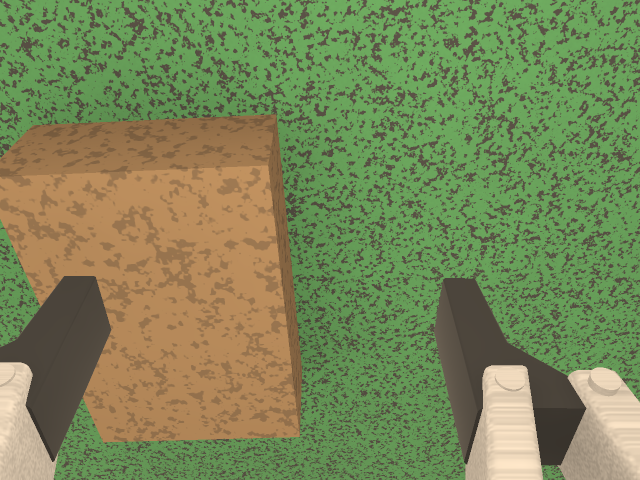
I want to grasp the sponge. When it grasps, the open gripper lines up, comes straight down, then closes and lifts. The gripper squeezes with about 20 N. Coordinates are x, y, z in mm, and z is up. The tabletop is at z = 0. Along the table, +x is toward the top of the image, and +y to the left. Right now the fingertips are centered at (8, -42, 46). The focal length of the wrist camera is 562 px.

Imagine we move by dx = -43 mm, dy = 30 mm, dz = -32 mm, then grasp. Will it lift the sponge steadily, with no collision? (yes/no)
yes

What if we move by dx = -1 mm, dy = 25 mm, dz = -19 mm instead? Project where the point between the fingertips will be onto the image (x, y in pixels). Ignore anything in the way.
(171, 256)

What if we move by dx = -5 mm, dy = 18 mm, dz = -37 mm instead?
(214, 227)

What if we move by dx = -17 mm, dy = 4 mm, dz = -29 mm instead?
(267, 279)
